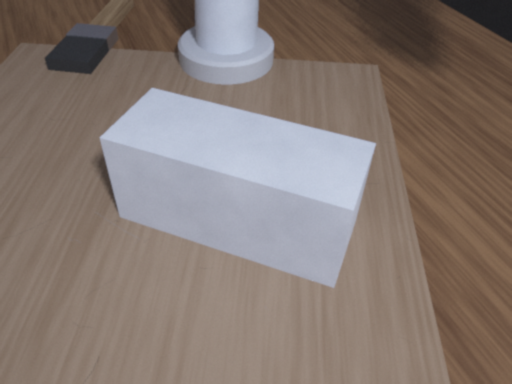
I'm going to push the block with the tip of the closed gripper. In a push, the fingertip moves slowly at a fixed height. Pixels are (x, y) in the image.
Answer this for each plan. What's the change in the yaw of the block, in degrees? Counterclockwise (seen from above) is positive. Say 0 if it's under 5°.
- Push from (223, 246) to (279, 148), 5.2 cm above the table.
39
